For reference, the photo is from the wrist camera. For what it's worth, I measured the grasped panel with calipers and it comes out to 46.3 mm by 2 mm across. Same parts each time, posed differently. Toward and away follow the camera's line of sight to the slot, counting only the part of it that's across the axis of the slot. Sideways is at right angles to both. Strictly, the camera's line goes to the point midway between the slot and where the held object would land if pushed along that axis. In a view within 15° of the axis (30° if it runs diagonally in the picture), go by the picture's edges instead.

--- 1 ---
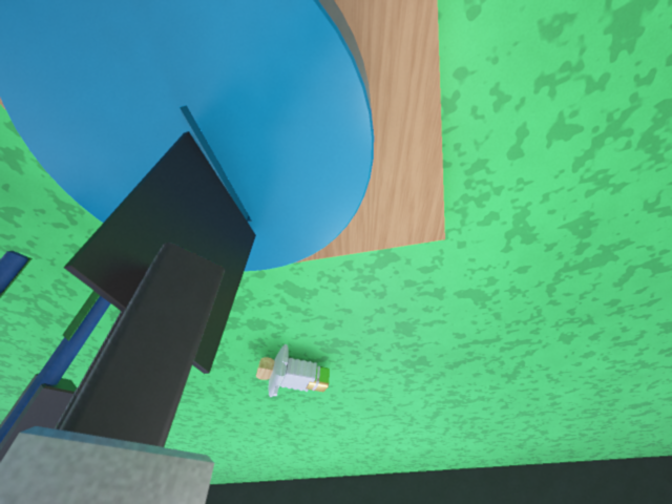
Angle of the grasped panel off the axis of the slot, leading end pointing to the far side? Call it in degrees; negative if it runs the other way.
0
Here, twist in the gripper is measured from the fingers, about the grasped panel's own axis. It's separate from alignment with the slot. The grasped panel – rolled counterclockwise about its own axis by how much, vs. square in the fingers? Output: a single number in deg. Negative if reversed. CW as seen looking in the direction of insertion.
-32
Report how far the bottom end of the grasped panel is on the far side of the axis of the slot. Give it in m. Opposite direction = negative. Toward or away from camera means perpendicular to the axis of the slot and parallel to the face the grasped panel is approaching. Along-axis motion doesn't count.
0.0047
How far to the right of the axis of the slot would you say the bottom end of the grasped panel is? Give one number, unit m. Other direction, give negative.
0.0044
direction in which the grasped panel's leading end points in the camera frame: [0.04, -0.70, 0.71]
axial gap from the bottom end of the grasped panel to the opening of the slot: 0.0020 m

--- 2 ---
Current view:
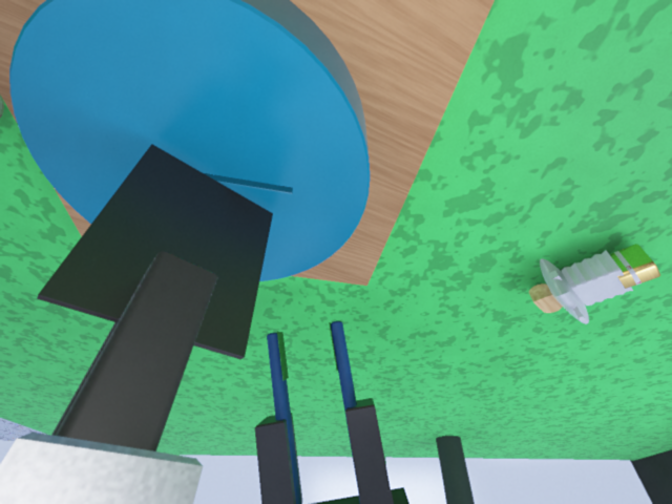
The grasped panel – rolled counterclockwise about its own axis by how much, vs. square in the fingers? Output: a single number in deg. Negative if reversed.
0
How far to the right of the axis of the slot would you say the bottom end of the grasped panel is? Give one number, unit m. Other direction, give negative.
-0.0032
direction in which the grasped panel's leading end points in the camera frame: [0.00, -0.74, 0.67]
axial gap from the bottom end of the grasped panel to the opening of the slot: 0.0027 m

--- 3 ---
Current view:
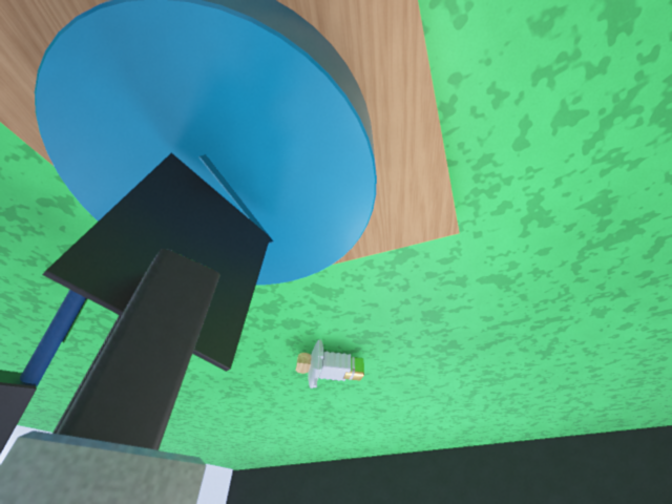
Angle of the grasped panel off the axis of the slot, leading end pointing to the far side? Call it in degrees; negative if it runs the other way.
7
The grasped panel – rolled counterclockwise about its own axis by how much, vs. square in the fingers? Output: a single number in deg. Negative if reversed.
-10
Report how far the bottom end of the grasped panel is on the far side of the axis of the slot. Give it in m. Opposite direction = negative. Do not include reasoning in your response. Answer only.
-0.0034
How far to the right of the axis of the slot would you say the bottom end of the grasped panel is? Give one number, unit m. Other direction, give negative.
-0.0064
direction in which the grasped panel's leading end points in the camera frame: [0.02, -0.64, 0.77]
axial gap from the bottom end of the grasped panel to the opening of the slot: 0.0047 m

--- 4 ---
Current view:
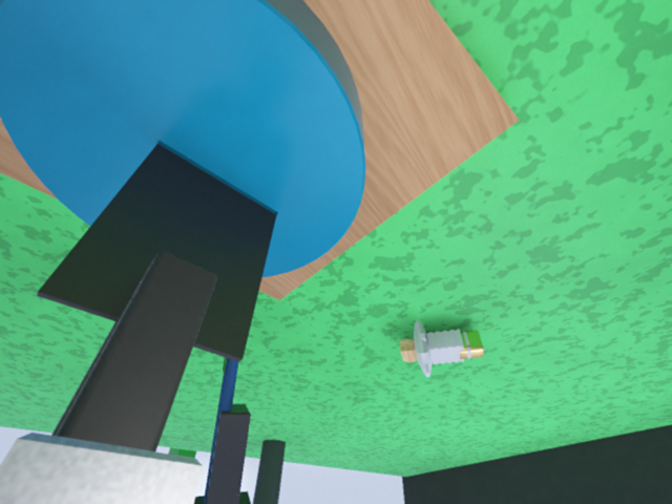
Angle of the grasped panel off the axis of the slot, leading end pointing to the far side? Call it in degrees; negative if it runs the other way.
0
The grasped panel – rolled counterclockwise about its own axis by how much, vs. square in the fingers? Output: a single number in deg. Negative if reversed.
0
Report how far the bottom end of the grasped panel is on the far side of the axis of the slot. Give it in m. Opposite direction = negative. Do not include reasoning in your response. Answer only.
0.0000
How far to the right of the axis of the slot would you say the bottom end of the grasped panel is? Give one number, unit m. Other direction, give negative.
0.0000
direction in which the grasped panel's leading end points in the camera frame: [0.03, -0.74, 0.68]
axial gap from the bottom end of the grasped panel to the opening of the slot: 0.0010 m

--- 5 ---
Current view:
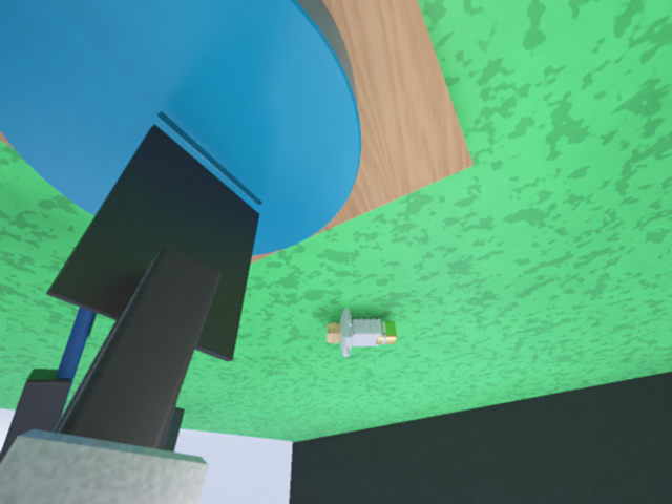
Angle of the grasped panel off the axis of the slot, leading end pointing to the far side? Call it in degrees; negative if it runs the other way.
0
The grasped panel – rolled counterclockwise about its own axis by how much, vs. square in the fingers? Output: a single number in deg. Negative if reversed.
-17
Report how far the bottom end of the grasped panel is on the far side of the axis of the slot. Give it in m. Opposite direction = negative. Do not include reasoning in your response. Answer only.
0.0001
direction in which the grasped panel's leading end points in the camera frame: [-0.02, -0.79, 0.62]
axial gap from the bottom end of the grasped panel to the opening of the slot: 0.0062 m

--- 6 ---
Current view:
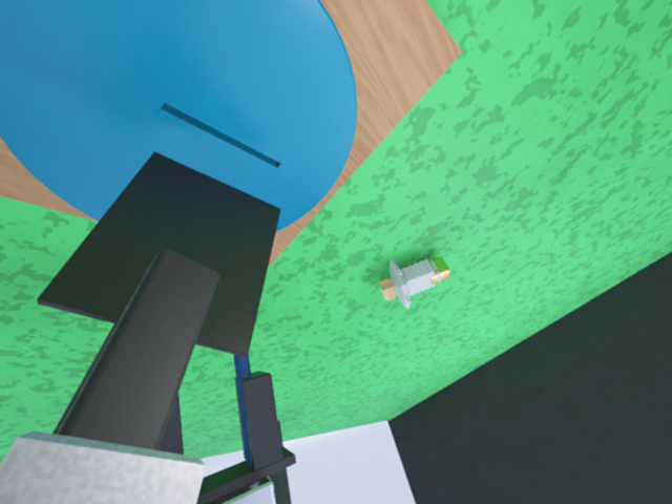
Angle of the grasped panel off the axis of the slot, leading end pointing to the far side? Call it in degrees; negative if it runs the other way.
0
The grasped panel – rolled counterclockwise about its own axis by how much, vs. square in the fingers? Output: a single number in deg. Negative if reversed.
9
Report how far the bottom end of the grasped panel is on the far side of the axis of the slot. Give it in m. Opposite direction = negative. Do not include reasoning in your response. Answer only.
0.0075
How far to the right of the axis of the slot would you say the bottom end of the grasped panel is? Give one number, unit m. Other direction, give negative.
-0.0036
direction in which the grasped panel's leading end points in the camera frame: [0.03, -0.74, 0.68]
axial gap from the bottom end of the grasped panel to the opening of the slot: 0.0174 m

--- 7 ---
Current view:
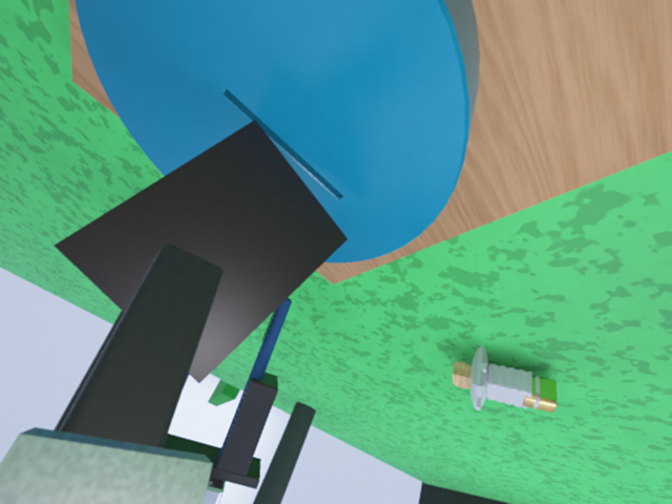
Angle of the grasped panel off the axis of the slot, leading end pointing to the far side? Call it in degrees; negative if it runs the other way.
-16
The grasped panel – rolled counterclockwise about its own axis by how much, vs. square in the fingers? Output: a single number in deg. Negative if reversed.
-8
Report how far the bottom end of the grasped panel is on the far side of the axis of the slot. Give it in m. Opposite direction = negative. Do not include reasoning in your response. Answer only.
0.0021
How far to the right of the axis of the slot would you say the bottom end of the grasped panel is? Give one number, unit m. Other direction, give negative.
0.0102
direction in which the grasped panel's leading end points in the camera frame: [0.66, -0.64, 0.40]
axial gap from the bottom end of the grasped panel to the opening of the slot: 0.0054 m

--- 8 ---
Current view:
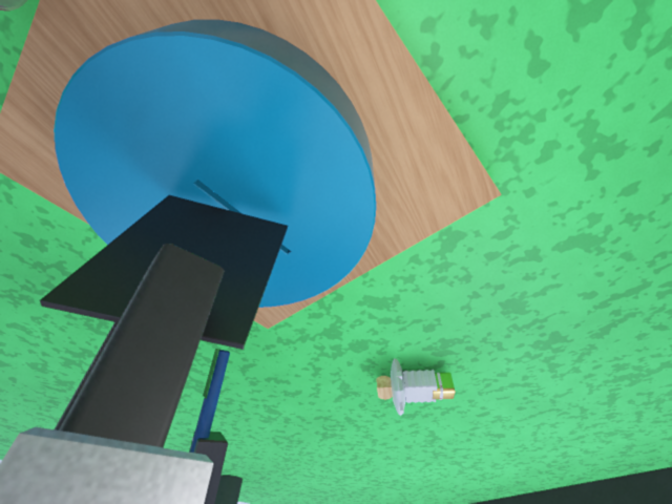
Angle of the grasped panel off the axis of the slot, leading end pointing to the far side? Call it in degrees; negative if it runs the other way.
7
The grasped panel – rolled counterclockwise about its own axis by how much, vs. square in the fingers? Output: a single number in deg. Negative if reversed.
27
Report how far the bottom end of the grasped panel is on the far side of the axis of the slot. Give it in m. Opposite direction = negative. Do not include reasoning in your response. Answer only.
-0.0027
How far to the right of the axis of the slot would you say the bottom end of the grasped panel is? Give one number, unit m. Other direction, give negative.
-0.0070
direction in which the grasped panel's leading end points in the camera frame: [0.05, -0.55, 0.83]
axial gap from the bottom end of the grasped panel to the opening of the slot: 0.0028 m
